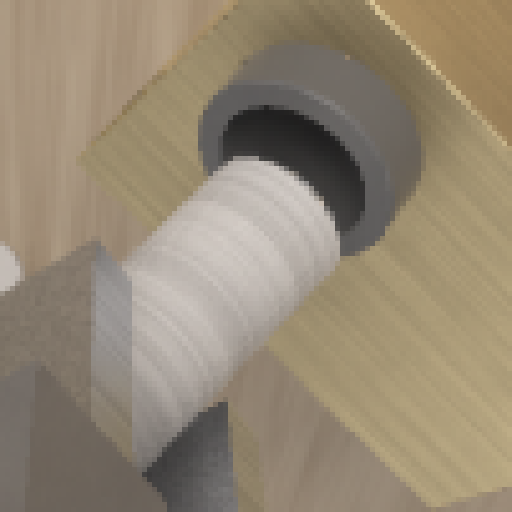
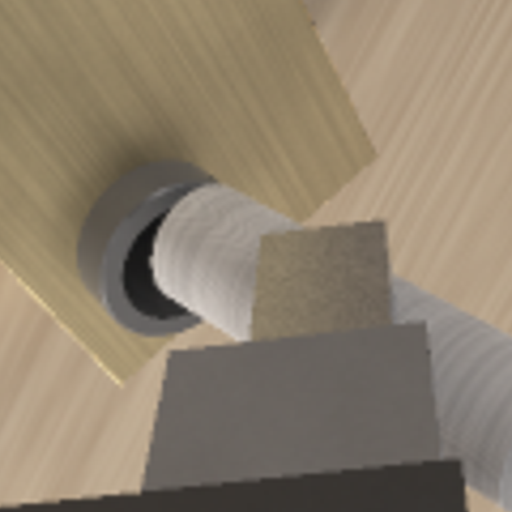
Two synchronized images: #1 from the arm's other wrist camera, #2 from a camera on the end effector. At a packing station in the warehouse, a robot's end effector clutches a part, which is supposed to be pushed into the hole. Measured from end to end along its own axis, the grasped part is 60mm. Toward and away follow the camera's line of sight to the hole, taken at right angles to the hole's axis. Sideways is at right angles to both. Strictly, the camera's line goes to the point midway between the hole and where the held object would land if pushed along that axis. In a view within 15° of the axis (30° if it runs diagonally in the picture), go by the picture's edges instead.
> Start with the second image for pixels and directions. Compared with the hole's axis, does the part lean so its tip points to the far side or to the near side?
near side
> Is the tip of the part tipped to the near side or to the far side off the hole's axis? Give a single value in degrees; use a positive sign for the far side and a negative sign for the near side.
-5
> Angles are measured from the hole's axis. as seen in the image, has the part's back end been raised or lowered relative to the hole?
it's been raised.
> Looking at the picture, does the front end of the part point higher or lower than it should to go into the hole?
lower
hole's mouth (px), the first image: (291, 175)
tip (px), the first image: (284, 211)
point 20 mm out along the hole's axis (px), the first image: (198, 292)
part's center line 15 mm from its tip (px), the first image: (199, 296)
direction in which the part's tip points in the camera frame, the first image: [0.65, -0.66, 0.37]
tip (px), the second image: (195, 239)
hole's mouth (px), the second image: (181, 262)
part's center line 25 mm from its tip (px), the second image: (326, 315)
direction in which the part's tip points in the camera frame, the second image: [-0.72, -0.43, 0.55]
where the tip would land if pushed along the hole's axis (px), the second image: (190, 235)
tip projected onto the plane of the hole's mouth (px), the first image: (290, 203)
